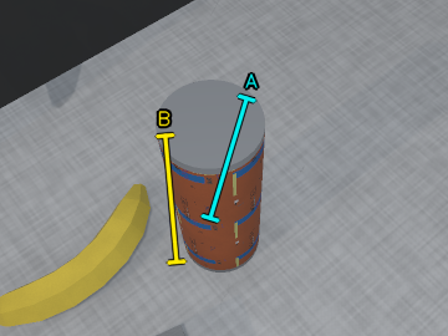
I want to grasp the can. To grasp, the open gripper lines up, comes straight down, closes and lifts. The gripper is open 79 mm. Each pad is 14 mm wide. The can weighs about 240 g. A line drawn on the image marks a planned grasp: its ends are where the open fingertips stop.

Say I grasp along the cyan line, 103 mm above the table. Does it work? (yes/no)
yes
